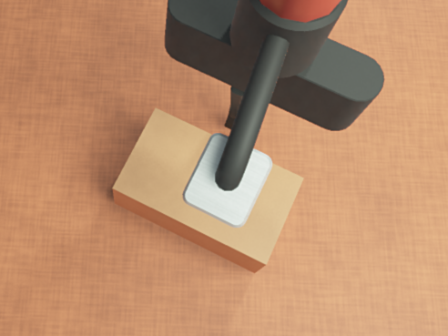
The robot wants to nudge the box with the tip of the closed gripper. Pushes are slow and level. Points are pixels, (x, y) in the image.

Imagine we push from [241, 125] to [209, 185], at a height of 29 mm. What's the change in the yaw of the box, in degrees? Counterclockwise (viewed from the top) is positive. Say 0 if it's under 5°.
0
